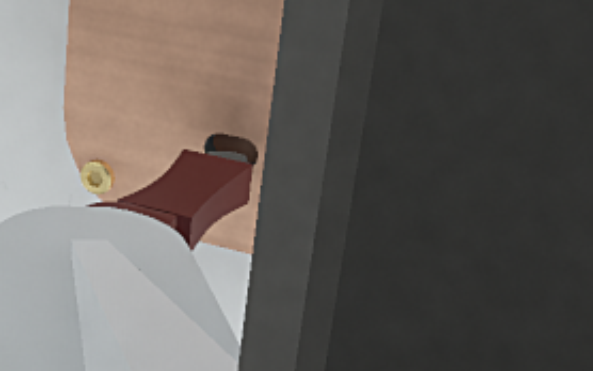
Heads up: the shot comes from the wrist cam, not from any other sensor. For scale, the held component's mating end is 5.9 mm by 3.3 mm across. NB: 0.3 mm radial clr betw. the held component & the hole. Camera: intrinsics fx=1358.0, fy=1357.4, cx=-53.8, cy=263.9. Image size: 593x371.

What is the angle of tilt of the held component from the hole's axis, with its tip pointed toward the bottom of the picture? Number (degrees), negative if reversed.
-0.6
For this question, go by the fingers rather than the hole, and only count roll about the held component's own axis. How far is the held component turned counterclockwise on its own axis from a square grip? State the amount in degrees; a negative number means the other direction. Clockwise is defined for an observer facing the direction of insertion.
0.0
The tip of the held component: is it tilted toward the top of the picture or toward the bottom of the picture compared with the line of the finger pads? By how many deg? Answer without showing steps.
up, 0.9°
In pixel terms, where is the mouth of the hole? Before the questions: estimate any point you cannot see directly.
(230, 151)
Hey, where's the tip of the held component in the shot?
(235, 159)
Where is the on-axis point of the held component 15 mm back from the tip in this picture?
(180, 205)
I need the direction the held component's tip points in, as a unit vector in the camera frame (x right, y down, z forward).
[0.54, -0.38, 0.75]
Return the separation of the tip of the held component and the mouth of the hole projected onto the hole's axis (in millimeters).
2 mm
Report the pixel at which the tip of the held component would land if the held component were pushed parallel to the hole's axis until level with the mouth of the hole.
(240, 155)
